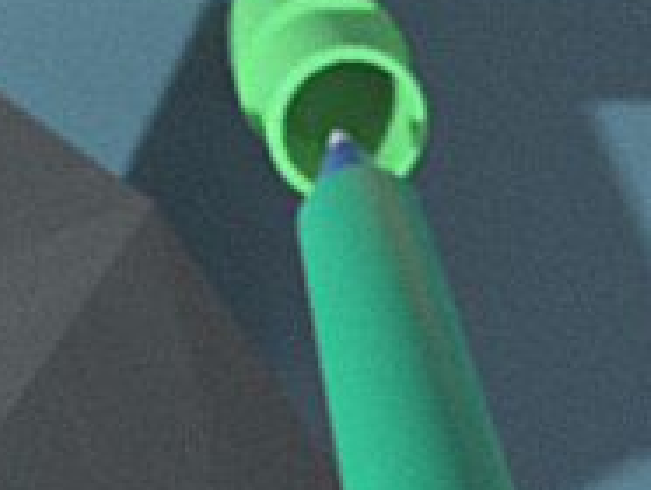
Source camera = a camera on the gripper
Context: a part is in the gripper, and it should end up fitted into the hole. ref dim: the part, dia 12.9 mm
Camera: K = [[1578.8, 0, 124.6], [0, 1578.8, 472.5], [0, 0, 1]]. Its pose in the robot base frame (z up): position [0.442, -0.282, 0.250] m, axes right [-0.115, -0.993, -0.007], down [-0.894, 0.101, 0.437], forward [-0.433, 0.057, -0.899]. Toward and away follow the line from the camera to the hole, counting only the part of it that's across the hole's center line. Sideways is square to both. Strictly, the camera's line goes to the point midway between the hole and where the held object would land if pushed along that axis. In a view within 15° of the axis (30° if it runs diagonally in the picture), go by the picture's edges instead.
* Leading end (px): (338, 135)
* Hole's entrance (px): (348, 127)
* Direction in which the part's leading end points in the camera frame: [0.01, -0.57, 0.82]
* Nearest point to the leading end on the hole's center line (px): (353, 136)
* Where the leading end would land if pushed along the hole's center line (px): (334, 126)

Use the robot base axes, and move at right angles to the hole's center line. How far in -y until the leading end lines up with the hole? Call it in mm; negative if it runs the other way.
1.7

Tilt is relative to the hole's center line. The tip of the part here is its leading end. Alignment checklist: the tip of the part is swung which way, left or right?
right

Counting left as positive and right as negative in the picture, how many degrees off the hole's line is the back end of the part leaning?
4.4°

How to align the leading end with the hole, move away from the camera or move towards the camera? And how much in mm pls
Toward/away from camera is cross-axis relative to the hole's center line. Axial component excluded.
Away, 0.8 mm

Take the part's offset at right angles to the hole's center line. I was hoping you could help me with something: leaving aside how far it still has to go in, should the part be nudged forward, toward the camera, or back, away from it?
back

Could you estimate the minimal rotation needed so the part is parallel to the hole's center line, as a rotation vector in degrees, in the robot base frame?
[1, 9, 0]

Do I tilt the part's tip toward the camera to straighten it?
No.

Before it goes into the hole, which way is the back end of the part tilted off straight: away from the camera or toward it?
The back end is tilted 7.4° away from the camera.

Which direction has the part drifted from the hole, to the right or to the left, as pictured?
It has drifted to the left.
